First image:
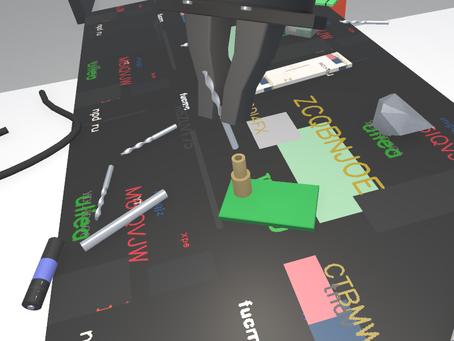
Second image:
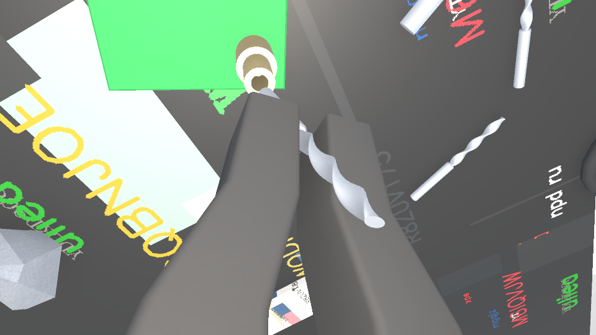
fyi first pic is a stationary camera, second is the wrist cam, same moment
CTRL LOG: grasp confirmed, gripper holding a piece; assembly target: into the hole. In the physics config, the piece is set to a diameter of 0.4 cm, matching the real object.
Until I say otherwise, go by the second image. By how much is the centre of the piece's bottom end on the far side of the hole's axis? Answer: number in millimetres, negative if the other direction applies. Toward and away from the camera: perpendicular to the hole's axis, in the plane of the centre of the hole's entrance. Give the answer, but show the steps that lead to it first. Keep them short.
The second image: leading end at (265, 94), hole at (259, 83)
The first image: leading end at (235, 147), hole at (238, 157)
Let g be the gap along the axis, d the offset away from the second image's camera, and s the offset to the right in the second image
s ≈ 0.8 mm
In the second image it looks 3.0 mm out along the axis: 0.33 g + 0.94 d - 0.01 s = 3.0
In the first image it looks 6.3 mm out along the axis: 0.75 g + 0.65 d + 0.09 s = 6.3
Solving: g = 7.9 mm, d = 0.4 mm
So: +0.4
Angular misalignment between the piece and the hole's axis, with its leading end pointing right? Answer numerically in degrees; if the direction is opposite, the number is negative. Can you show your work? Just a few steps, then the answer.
Leading end at (265, 94)
50 mm back along its center line: (363, 208)
If it were straight, that would be at (293, 224)
The difference has a component of 72.7 px right
At about 7.12 px/mm, that's 72.7 / 7.12 = 10.2 mm
Its back end leans asin(10.2 / 50) = 12° that way, so its leading end points left
So: -12
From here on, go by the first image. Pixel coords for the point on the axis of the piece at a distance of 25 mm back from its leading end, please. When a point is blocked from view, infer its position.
(222, 114)
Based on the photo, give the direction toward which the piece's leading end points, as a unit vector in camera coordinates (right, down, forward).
[0.32, 0.71, 0.63]
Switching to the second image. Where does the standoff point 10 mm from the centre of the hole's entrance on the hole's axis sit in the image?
(262, 96)
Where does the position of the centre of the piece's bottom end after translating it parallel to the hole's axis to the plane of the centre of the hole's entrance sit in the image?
(263, 84)
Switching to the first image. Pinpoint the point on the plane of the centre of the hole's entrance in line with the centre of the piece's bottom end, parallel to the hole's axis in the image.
(237, 157)
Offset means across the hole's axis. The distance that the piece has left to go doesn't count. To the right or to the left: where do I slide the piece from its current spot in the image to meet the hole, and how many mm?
To the right, 0.7 mm
